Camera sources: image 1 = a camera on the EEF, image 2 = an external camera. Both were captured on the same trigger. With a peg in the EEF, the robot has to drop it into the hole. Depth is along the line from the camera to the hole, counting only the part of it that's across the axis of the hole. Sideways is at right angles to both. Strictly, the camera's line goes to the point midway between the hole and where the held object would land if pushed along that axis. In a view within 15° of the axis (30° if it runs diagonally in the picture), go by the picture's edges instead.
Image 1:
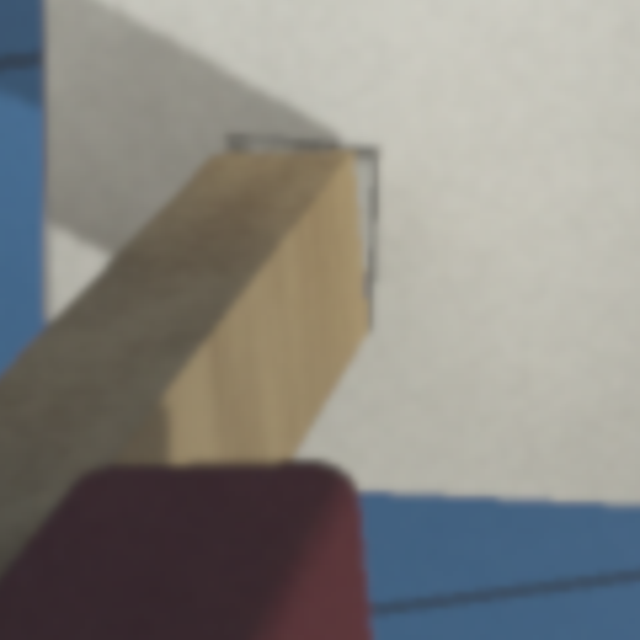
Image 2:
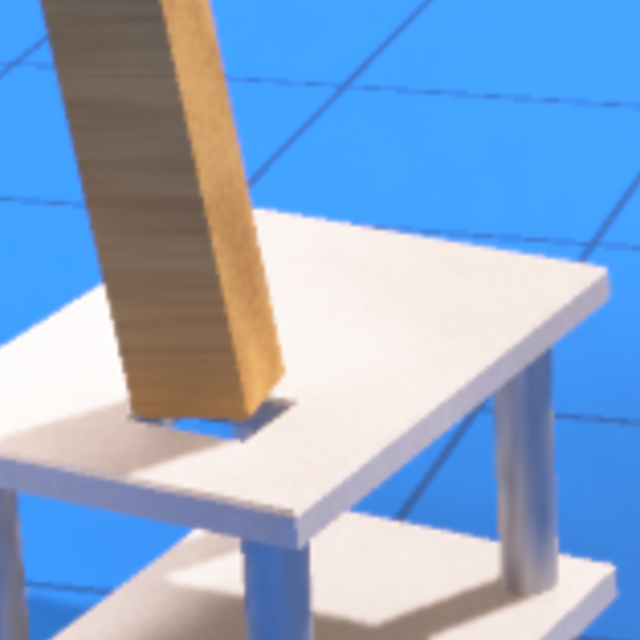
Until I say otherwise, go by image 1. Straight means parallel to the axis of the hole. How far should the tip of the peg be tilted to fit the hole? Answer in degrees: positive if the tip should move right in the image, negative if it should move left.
-6.5°
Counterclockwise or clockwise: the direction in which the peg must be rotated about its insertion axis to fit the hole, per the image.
clockwise
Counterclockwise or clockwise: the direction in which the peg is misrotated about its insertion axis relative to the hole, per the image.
counterclockwise
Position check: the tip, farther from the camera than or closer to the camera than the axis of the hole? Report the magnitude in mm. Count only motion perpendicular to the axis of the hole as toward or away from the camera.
0 mm
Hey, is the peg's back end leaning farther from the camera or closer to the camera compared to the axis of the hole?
Closer
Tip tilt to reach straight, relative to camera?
3.9° toward the camera.
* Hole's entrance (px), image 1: (297, 234)
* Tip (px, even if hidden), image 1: (294, 240)
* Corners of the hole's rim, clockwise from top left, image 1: (226, 140), (372, 150), (365, 326), (222, 317)
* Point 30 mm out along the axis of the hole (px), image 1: (187, 539)
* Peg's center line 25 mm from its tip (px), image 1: (150, 430)
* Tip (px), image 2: (210, 399)
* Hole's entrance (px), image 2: (212, 410)
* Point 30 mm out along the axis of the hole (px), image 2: (187, 36)
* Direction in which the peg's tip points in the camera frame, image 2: [0.13, 0.92, 0.38]
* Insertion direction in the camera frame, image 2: [0.01, 0.94, 0.34]
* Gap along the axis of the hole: 1 mm
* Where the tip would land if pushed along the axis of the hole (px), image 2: (211, 410)
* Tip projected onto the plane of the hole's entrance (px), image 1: (297, 233)
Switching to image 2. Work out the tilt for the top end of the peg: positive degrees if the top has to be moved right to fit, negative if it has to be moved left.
+7.5°
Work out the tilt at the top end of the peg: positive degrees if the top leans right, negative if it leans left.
-7.5°
